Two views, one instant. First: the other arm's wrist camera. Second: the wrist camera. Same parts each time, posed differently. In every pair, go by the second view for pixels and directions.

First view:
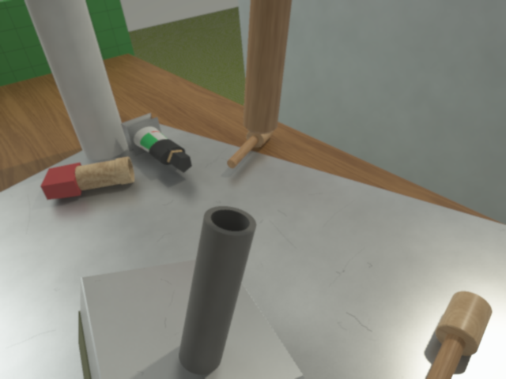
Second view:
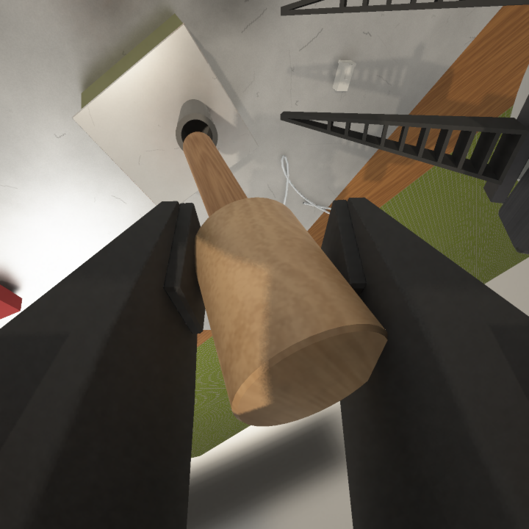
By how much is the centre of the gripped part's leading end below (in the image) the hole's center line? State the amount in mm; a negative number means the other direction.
-2

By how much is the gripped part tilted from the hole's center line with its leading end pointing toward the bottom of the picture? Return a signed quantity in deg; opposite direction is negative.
-8

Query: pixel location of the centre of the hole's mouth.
(197, 136)

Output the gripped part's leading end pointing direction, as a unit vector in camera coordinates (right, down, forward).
[-0.33, -0.63, 0.70]

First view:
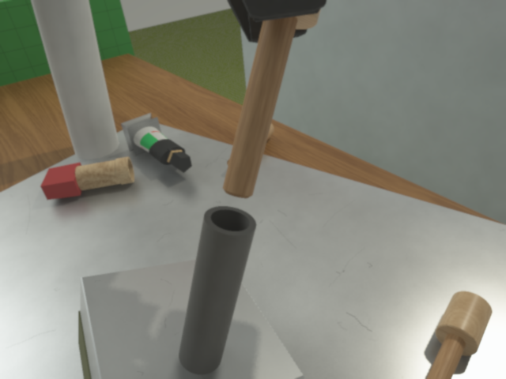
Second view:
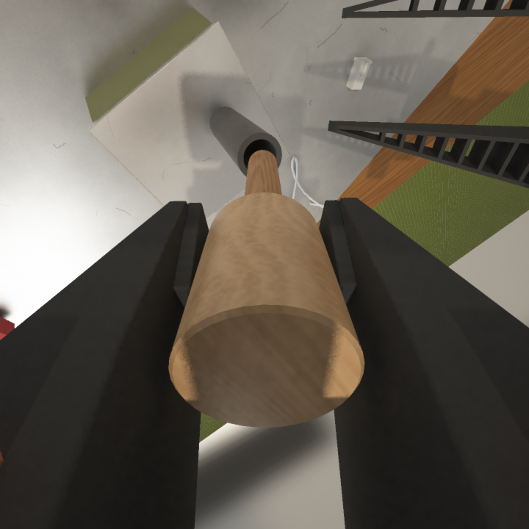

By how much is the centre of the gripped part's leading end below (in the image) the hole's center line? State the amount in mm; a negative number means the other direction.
0

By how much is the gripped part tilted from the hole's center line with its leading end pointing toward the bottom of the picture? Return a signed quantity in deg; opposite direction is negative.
+2

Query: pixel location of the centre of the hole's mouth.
(260, 157)

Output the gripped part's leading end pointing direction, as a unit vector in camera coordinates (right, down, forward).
[-0.01, -0.57, 0.82]

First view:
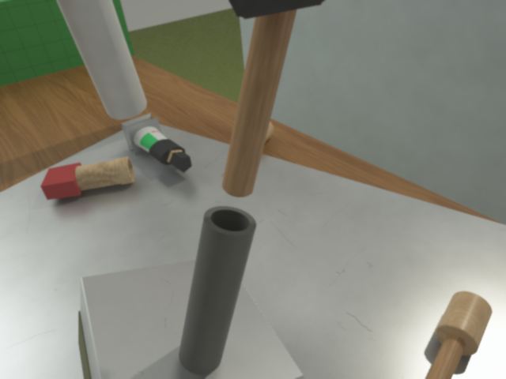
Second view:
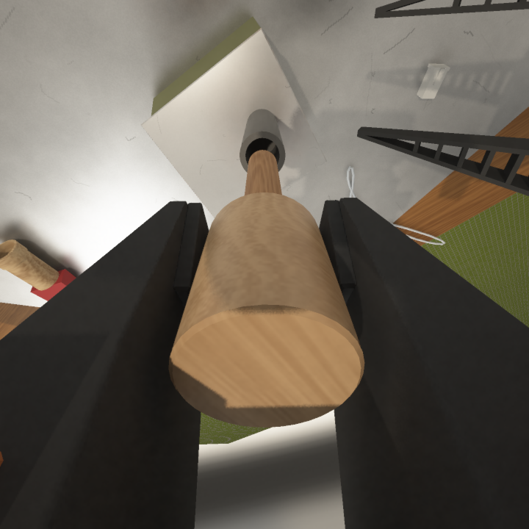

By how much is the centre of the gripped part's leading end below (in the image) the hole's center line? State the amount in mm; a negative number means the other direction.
0

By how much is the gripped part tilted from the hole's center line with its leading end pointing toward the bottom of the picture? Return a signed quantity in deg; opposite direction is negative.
0

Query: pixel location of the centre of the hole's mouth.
(262, 156)

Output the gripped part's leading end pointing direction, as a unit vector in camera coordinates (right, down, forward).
[-0.01, -0.57, 0.82]
